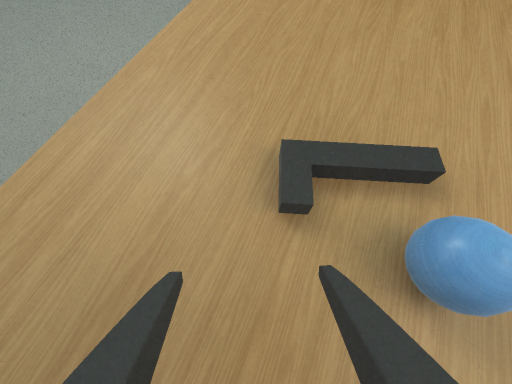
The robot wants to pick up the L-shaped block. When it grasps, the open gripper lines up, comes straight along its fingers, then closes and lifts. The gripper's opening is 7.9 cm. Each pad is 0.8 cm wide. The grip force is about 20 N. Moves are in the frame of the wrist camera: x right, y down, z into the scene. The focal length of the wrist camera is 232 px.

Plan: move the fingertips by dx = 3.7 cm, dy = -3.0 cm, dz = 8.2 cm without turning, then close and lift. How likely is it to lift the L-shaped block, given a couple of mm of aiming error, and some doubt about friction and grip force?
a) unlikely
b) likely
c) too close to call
c

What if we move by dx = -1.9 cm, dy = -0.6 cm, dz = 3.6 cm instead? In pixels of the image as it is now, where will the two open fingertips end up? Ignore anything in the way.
[171, 250] and [279, 246]

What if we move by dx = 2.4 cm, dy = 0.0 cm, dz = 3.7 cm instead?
[231, 257] and [337, 253]
